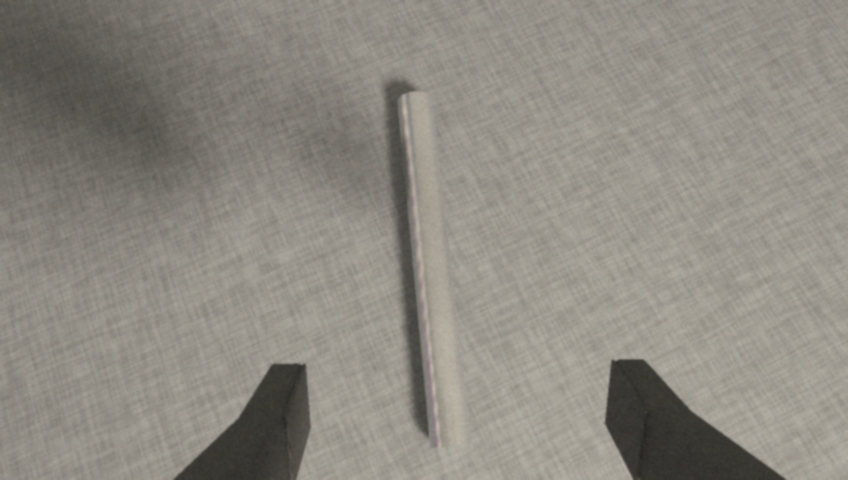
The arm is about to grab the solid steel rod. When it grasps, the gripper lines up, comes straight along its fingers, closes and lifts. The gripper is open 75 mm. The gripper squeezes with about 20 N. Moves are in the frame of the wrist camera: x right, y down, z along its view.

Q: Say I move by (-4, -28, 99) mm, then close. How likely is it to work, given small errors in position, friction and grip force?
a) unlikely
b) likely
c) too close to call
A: c
